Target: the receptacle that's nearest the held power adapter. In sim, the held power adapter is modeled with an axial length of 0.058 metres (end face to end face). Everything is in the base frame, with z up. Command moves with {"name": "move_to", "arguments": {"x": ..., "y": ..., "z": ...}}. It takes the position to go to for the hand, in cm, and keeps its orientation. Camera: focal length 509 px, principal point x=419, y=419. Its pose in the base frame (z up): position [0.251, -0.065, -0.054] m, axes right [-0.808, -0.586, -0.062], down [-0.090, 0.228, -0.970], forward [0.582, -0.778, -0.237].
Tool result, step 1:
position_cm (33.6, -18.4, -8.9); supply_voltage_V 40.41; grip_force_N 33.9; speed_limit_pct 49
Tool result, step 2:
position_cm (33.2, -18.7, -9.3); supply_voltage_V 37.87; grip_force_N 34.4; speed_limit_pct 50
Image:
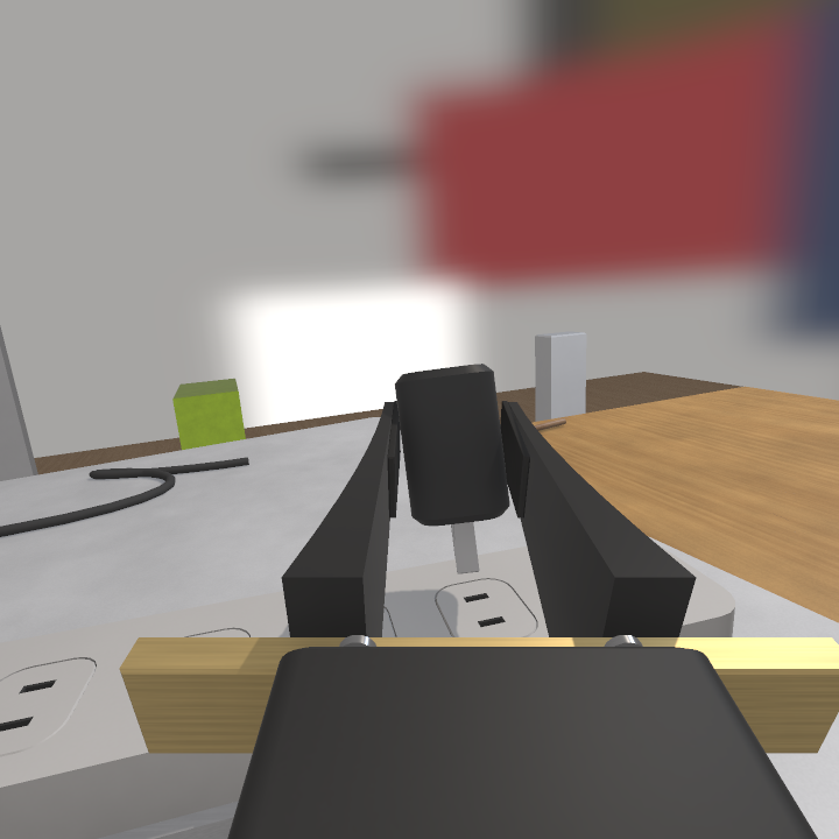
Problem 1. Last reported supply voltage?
37.87 V
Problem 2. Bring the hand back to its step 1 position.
{"name": "move_to", "arguments": {"x": 33.6, "y": -18.4, "z": -8.9}}
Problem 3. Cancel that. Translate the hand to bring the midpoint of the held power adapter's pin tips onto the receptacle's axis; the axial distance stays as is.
{"name": "move_to", "arguments": {"x": 32.8, "y": -18.9, "z": -9.3}}
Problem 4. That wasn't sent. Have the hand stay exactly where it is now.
{"name": "move_to", "arguments": {"x": 33.2, "y": -18.7, "z": -9.3}}
